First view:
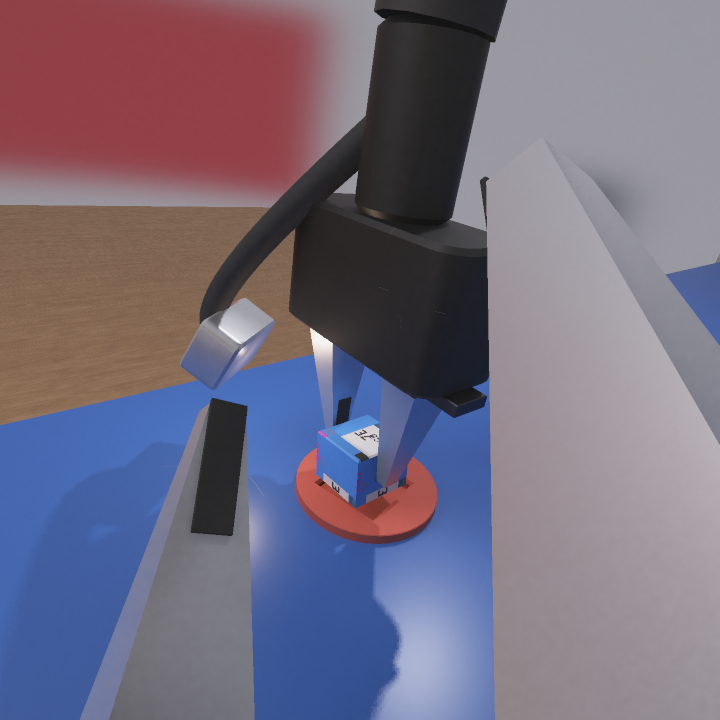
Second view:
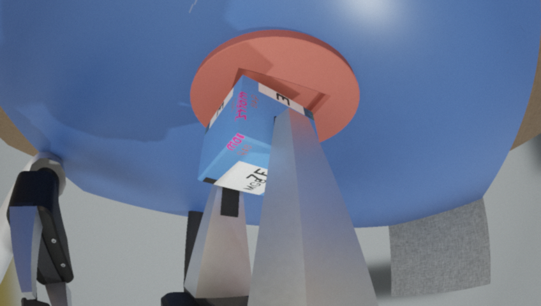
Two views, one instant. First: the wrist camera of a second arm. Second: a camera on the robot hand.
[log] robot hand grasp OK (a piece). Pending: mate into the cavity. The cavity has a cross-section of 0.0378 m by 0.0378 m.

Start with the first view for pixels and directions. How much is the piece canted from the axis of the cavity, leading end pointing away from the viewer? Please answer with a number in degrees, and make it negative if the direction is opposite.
-4
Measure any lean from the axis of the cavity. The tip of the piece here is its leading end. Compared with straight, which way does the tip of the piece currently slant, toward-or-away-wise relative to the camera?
Toward the camera
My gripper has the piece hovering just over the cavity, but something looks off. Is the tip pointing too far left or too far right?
Too far right.
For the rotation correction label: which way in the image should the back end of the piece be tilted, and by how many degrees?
Right, 5°
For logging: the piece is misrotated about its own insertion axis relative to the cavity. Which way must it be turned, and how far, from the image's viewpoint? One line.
counterclockwise 15 degrees
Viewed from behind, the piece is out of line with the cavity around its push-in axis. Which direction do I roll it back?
Counterclockwise
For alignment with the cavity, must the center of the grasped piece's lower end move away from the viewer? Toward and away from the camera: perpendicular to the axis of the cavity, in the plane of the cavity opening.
yes
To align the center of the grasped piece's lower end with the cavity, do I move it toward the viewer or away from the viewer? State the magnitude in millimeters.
away, 5.6 mm
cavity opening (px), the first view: (365, 482)
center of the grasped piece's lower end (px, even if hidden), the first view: (360, 480)
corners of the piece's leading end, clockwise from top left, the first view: (318, 475), (364, 456), (403, 485), (355, 508)
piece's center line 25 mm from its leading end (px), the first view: (363, 441)
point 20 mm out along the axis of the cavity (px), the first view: (370, 454)
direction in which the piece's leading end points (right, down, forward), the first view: [-0.06, 0.93, 0.37]
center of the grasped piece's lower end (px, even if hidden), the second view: (256, 117)
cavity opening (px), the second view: (270, 111)
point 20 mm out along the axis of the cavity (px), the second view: (269, 148)
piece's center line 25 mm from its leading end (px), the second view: (257, 167)
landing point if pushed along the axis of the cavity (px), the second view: (257, 108)
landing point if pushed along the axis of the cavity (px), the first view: (359, 488)
